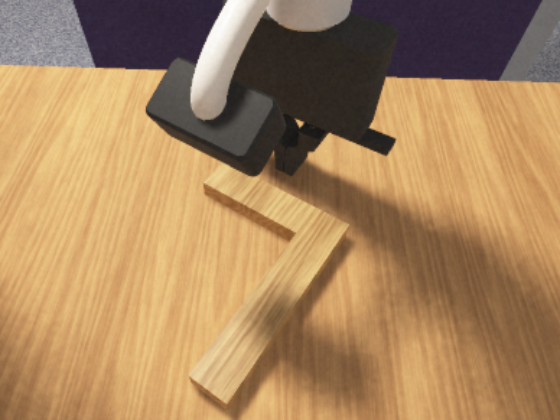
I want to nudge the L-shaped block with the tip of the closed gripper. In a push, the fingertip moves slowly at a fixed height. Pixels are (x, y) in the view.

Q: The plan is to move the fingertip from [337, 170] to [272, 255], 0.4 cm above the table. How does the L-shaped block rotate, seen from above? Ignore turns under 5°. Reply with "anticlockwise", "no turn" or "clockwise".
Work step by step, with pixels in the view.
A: In the view, it goes mostly down.
The center of mass is at [269, 258].
The push's line passes through the center of mass.
Pushing down, through the center of mass, slides it with almost no turn.
Answer: no turn
